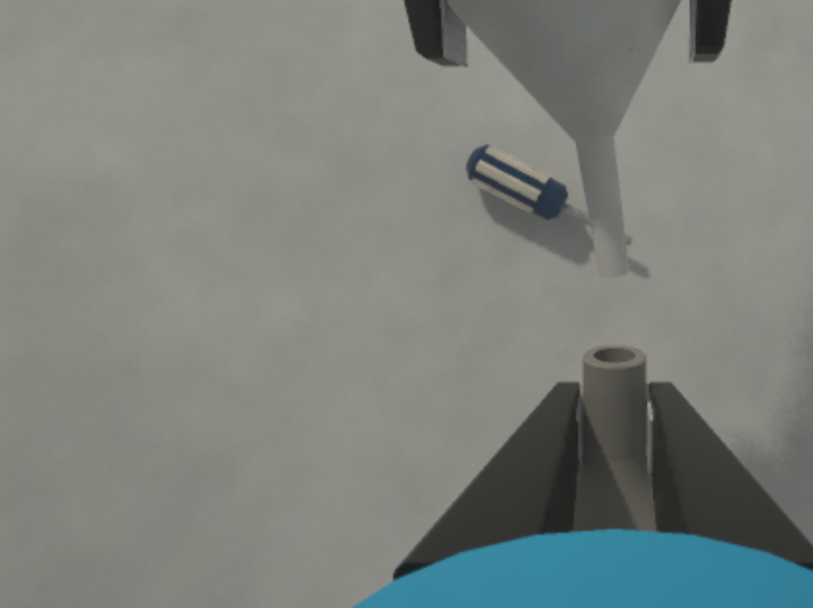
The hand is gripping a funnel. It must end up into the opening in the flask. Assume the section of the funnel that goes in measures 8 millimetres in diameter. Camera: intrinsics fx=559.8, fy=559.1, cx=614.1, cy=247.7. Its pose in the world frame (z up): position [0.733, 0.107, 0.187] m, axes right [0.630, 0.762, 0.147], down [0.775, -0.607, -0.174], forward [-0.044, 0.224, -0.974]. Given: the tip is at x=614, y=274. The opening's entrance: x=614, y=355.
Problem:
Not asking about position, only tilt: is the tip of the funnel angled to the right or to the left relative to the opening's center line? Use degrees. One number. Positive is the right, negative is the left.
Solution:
+8
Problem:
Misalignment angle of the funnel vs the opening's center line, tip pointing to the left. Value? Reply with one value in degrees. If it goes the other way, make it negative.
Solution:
-8
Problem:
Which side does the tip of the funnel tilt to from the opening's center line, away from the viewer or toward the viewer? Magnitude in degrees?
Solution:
2° toward
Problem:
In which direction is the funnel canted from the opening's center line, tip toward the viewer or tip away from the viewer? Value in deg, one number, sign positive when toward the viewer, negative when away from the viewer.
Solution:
+2
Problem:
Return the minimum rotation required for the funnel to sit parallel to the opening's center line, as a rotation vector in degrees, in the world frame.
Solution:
[0, 4, -7]
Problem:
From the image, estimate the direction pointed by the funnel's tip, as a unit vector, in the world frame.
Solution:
[0.85, -0.46, -0.27]
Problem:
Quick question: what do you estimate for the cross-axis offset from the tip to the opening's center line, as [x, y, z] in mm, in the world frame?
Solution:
[0.0, 0.1, -0.1]
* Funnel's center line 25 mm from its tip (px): x=597, y=156
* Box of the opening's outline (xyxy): [593, 348, 635, 362]
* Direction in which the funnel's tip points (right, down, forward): [0.14, 0.98, 0.12]
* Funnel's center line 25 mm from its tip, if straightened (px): x=614, y=154
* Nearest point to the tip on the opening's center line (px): x=614, y=274
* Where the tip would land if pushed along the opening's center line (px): x=614, y=355
